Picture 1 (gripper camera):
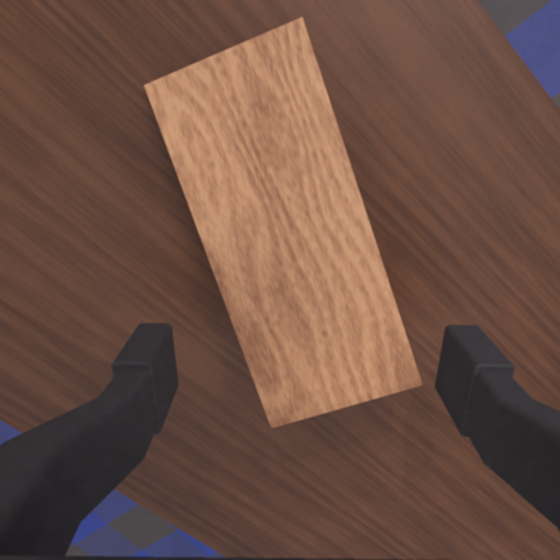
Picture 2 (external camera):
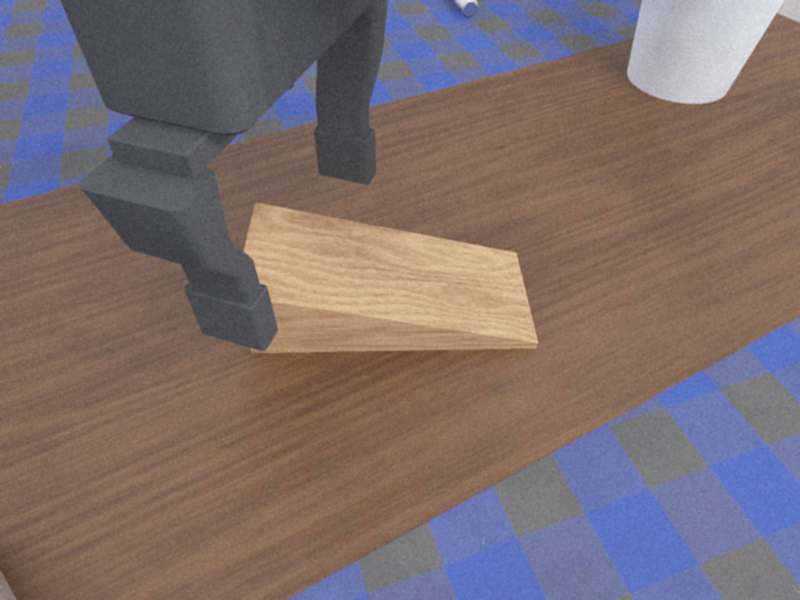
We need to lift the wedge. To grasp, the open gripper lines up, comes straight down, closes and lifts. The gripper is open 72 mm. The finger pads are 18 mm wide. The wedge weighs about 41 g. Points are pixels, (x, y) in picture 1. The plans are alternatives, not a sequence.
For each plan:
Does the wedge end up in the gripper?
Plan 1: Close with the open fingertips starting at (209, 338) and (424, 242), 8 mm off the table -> Yes.
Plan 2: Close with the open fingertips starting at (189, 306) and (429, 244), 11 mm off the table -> Yes.
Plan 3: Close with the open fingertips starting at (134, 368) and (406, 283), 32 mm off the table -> No.
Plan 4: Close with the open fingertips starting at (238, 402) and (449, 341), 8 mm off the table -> Yes.
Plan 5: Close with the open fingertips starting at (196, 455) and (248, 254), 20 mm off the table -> No.
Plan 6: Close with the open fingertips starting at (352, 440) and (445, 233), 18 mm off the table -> No.
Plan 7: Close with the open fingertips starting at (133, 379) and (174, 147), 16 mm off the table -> No.
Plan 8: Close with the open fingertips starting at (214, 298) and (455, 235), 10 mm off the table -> Yes.
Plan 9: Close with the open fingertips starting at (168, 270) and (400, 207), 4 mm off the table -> Yes.
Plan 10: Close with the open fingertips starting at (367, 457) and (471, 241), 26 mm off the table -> No.
